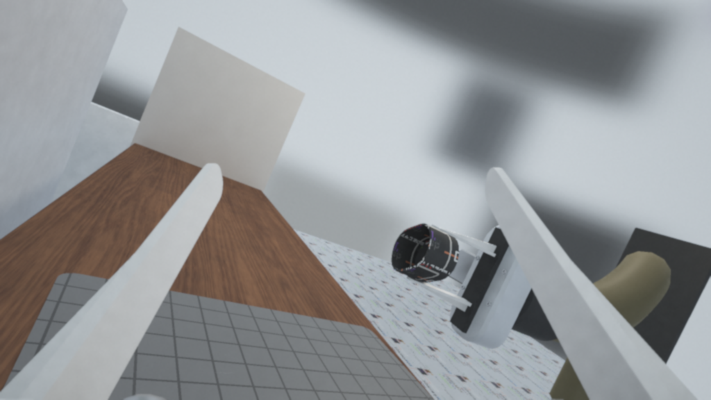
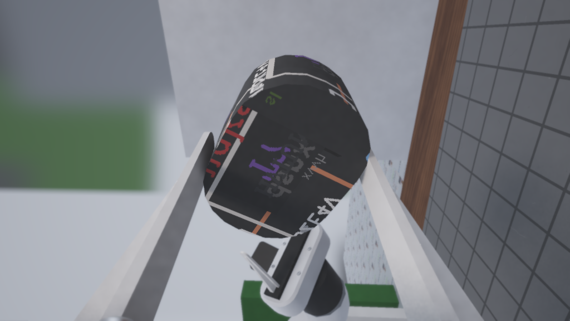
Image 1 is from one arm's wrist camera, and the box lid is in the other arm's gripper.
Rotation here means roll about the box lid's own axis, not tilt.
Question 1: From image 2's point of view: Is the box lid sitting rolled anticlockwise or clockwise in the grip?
clockwise

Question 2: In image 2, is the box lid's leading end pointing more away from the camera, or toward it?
away

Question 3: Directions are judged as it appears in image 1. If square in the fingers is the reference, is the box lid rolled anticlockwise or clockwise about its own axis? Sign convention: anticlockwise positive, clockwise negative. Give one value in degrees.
28.6
